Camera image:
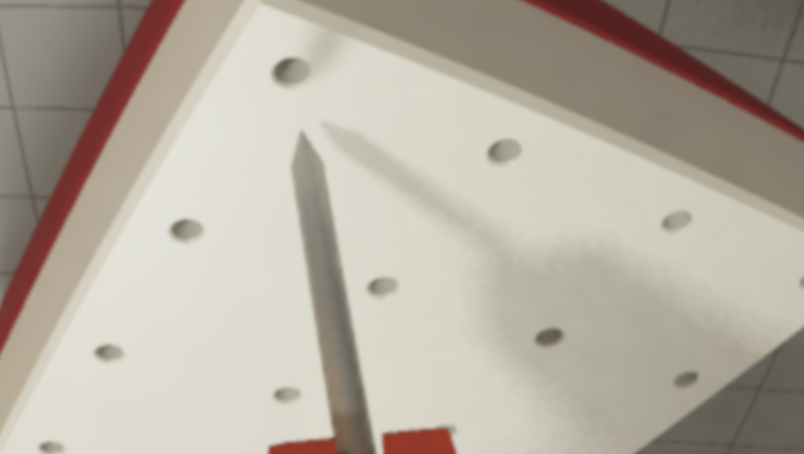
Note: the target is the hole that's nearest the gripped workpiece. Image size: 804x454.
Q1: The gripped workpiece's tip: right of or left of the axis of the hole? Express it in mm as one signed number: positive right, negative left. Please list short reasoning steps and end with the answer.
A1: Tip at [301, 131], hole at [292, 73]
Gap along the axis ≈ 3.7 mm
Pushed straight in, it lands at [299, 106]
Its miss has a component of 5.7 px right
Scale that way ≈ 10.27 px/mm
Offset = 5.7 / 10.27 = 0.6 mm
So: 0.6
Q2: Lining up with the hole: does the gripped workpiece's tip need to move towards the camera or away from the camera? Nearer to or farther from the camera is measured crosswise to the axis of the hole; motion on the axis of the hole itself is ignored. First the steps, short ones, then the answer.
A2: Tip at [301, 131], hole at [292, 73]
Gap along the axis ≈ 3.7 mm
Pushed straight in, it lands at [299, 106]
Its miss has a component of 33.5 px away from the camera
Scale that way ≈ 7.55 px/mm
Offset = 33.5 / 7.55 = 4.4 mm
So: Towards
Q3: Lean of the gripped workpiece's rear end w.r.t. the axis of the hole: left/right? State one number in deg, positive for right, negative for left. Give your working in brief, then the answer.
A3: Tip at [301, 131]
30 mm back along its center line: [344, 387]
If it were straight, that would be at [319, 390]
The difference has a component of 25.1 px right
At about 12.33 px/mm, that's 25.1 / 12.33 = 2.0 mm
Its rear end leans asin(2.0 / 30) = 4° that way, so its tip points left
So: 4
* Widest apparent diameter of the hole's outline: 37 px
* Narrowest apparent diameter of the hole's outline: 28 px
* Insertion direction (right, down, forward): [-0.11, -0.84, 0.53]
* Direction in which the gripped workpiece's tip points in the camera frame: [-0.18, -0.83, 0.53]
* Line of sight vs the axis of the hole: 41 deg
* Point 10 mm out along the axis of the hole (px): [296, 145]
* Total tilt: 4 deg
